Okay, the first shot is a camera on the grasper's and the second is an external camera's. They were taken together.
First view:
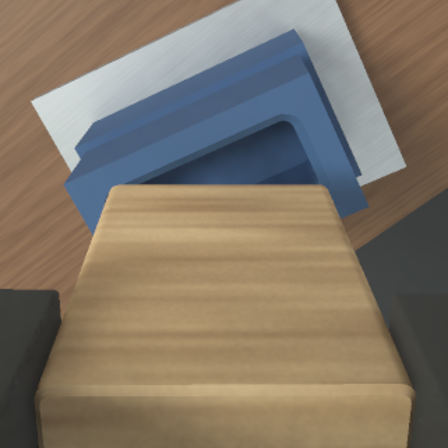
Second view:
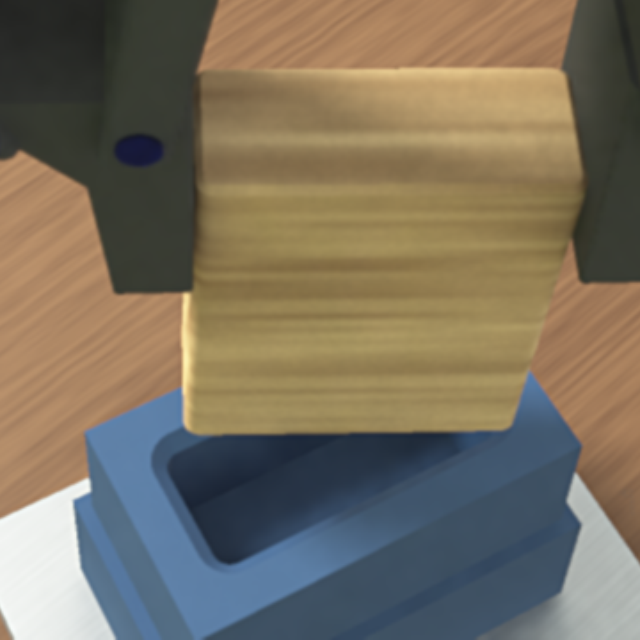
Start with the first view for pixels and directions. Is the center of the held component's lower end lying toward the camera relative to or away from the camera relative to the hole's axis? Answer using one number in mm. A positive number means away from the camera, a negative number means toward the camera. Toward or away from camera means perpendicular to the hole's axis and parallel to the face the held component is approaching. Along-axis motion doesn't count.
-1
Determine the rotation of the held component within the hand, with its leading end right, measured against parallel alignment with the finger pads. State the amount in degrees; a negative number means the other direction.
-1.5
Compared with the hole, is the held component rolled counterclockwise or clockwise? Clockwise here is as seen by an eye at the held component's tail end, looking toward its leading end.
clockwise
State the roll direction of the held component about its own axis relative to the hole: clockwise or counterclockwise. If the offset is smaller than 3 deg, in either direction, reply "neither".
clockwise
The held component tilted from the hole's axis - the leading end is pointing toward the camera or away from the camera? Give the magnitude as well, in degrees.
toward, 1.4 deg
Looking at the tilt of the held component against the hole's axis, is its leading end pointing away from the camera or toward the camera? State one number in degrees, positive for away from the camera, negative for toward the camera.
-1.4
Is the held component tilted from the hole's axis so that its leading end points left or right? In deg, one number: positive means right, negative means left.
-2.0
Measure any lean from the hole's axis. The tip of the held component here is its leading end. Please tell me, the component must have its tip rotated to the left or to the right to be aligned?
To the right.
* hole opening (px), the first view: [216, 195]
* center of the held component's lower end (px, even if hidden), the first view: [219, 222]
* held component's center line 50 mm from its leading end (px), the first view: [225, 433]
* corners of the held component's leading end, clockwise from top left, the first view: [113, 187], [324, 186], [320, 256], [117, 257]
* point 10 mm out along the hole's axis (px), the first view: [214, 216]
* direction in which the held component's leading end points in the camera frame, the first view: [-0.01, -0.30, 0.95]
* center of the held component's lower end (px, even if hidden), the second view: [345, 376]
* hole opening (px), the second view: [333, 438]
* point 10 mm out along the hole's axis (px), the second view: [337, 399]
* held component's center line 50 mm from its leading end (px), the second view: [386, 139]
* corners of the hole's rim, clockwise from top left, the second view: [160, 452], [435, 323], [504, 424], [222, 564]
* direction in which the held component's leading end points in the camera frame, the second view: [-0.05, 0.63, 0.77]
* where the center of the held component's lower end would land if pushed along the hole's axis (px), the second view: [340, 433]
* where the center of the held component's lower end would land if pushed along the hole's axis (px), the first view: [220, 192]
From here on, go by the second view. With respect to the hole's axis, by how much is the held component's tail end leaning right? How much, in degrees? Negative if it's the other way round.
2.2
